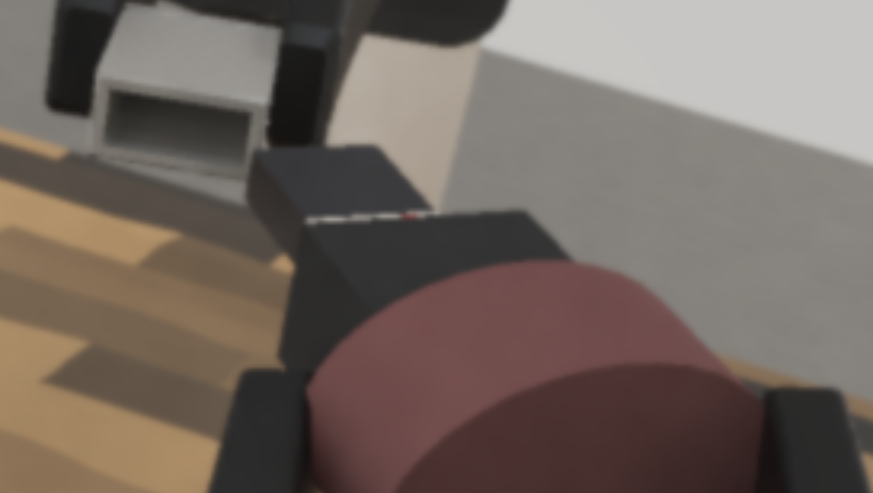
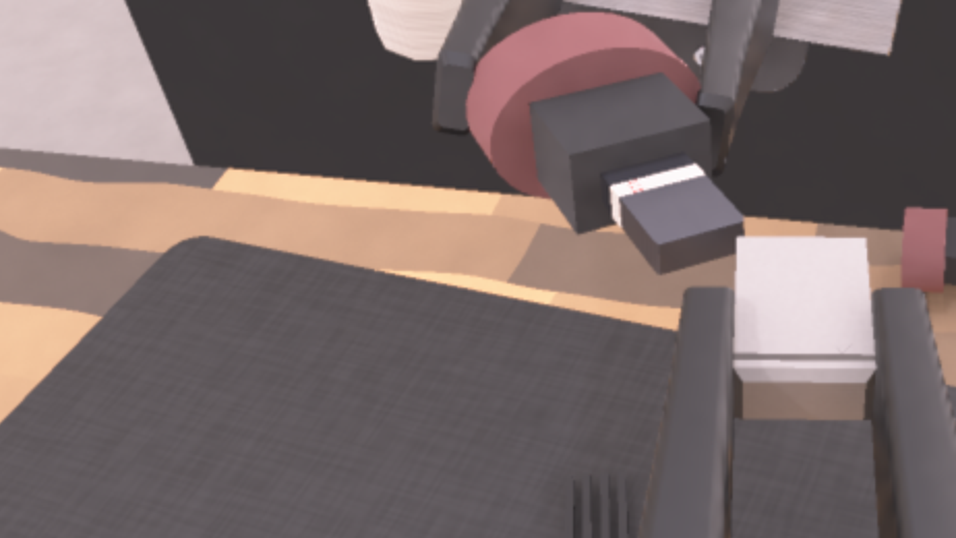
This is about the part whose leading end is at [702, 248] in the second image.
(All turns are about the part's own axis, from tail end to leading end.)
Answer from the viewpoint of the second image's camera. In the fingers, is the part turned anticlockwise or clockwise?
anticlockwise
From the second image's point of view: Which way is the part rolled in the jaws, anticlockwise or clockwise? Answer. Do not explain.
anticlockwise
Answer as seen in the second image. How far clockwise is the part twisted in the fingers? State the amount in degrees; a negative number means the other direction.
-12
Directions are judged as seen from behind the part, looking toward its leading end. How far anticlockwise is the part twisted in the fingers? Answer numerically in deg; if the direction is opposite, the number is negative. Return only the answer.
-12
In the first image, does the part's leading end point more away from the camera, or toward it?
away
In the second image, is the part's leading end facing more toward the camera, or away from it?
toward
